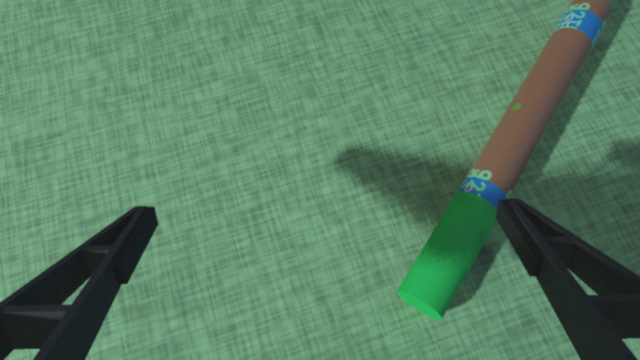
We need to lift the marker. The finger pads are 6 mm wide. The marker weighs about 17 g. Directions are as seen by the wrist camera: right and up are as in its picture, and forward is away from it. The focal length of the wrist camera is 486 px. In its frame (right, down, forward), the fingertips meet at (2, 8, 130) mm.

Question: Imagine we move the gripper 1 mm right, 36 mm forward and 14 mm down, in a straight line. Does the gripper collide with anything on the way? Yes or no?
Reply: Yes

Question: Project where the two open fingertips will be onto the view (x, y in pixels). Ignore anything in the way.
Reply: (194, 248) and (460, 243)

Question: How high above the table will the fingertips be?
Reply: 5 mm

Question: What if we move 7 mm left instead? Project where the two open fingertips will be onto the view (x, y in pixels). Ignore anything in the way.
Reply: (130, 215) and (469, 208)
